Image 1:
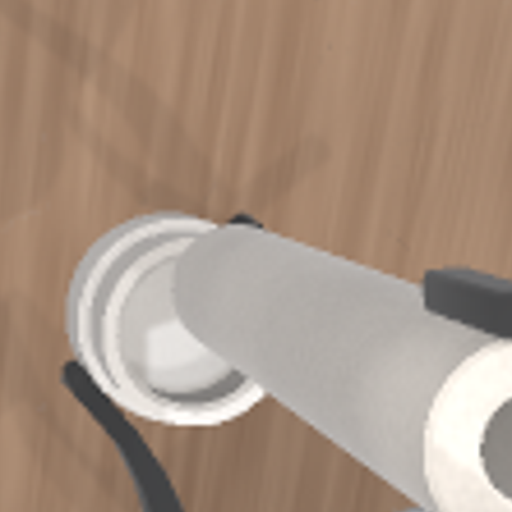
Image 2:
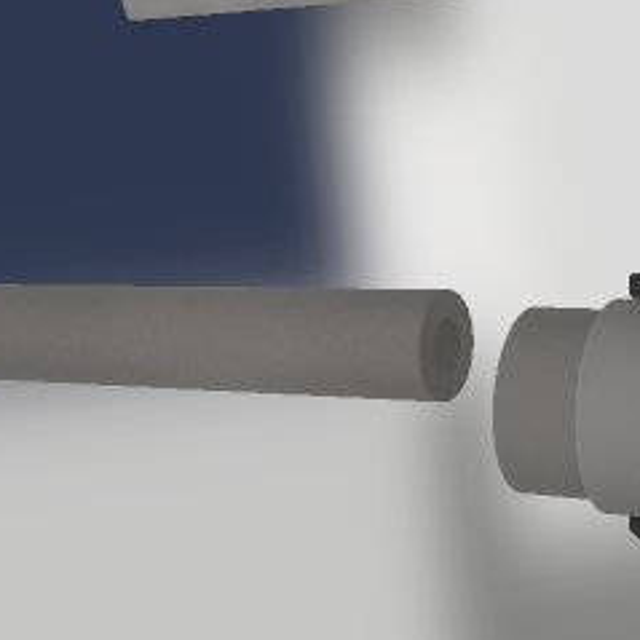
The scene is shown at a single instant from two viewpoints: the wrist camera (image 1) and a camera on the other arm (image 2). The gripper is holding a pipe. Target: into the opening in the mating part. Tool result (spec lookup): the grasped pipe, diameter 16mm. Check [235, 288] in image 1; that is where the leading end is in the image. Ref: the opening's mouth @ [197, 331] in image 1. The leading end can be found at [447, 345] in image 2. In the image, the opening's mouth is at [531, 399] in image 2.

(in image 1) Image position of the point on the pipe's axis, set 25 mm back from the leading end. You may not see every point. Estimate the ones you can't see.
[276, 309]

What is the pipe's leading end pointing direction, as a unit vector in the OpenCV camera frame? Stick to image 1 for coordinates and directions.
[-0.23, 0.02, 0.97]

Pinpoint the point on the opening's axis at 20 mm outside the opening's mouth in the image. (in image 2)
[401, 390]

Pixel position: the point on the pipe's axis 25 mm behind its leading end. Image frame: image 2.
[300, 341]

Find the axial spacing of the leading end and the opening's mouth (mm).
15 mm

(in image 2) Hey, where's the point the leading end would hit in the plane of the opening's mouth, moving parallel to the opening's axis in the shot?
[544, 350]

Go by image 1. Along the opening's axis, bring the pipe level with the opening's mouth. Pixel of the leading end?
[210, 275]

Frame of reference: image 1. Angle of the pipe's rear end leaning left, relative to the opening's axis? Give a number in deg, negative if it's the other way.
2.0

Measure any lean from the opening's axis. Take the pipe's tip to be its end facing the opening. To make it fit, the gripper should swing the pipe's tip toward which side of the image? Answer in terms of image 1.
Left

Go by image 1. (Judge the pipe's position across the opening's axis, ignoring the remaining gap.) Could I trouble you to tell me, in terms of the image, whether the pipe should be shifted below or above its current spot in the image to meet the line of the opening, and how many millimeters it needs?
Below, 7 mm

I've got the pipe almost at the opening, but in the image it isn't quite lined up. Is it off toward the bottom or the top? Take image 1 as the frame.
top

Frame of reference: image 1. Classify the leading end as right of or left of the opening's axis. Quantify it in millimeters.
right, 2 mm

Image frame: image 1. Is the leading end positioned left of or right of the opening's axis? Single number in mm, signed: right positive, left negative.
2

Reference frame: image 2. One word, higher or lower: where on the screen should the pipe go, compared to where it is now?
lower

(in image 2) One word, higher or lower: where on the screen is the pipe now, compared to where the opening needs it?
higher
